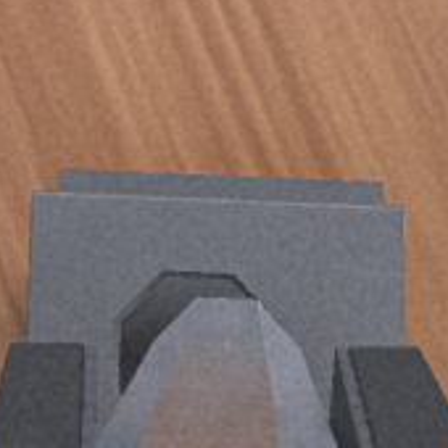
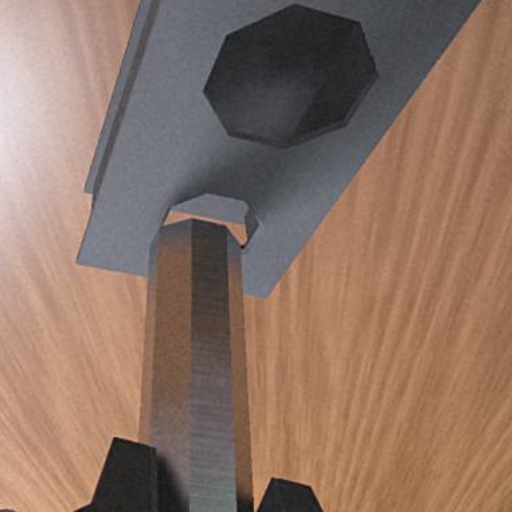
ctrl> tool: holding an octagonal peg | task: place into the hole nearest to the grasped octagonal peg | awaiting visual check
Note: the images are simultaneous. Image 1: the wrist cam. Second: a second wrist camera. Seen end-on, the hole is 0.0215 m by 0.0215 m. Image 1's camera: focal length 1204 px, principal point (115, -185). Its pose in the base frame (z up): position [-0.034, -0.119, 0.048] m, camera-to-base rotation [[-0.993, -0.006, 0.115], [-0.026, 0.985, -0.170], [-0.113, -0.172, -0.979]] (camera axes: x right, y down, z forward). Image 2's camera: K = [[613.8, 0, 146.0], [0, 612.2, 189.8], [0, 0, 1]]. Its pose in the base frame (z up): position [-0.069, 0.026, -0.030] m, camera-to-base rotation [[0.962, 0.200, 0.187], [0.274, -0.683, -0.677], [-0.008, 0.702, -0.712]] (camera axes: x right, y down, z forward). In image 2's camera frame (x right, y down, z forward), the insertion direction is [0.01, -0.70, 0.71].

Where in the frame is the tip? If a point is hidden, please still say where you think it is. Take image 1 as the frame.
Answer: (226, 374)
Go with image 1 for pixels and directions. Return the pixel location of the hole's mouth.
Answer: (197, 363)
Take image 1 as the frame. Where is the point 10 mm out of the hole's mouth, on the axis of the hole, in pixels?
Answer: (193, 384)
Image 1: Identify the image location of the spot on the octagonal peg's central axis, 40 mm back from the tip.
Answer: (222, 433)
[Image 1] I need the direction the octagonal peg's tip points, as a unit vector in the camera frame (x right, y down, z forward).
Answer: [0.10, 0.29, 0.95]
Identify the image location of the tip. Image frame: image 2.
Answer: (194, 240)
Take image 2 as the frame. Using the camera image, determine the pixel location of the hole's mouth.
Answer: (209, 231)
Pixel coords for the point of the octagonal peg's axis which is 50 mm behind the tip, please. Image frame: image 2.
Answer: (193, 474)
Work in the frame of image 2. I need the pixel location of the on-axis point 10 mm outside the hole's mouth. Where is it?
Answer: (212, 265)
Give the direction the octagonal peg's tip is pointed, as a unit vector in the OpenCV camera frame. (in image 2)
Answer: [0.05, -0.78, 0.62]
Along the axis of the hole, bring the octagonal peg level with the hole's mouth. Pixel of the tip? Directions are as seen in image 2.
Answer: (193, 227)
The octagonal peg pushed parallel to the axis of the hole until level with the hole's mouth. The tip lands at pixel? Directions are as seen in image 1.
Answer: (227, 366)
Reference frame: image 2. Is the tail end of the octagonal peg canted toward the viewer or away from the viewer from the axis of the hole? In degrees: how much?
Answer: Away, 6 degrees
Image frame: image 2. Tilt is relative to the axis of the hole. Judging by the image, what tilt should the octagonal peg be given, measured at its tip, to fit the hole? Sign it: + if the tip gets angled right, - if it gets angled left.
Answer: -3°
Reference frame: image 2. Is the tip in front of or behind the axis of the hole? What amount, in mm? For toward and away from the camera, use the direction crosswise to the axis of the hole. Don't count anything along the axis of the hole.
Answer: In front, 1.7 mm
